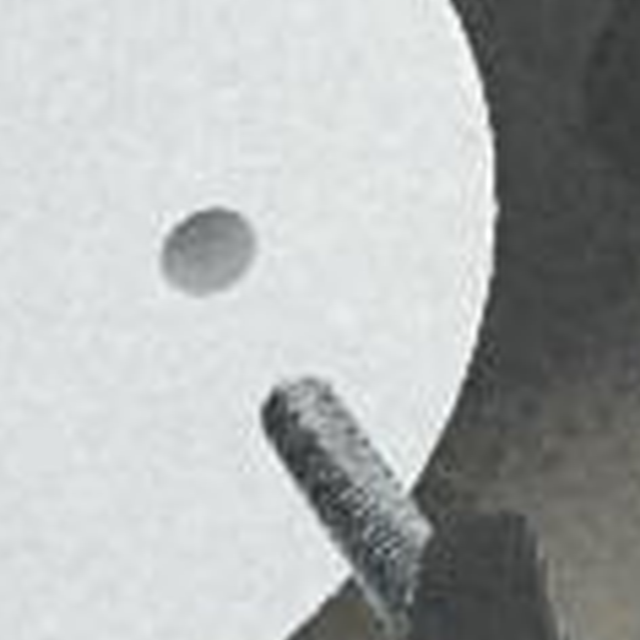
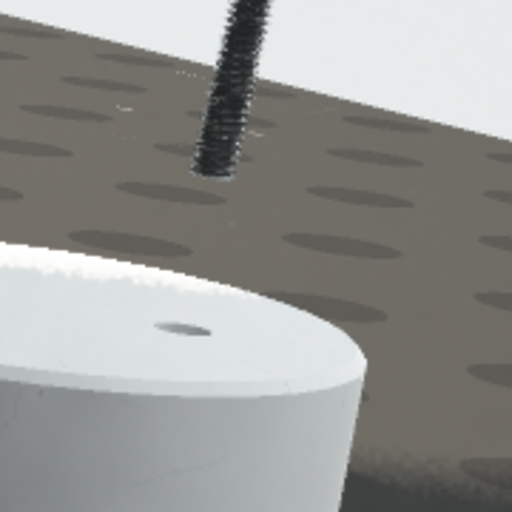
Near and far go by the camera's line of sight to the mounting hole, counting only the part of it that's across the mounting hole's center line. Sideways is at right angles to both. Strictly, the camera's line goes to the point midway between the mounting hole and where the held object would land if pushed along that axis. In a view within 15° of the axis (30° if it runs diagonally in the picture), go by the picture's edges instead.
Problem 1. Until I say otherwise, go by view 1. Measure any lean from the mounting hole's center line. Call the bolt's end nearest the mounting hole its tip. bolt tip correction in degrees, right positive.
3
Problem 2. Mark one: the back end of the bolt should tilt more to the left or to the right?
left
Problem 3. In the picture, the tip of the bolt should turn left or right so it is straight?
right
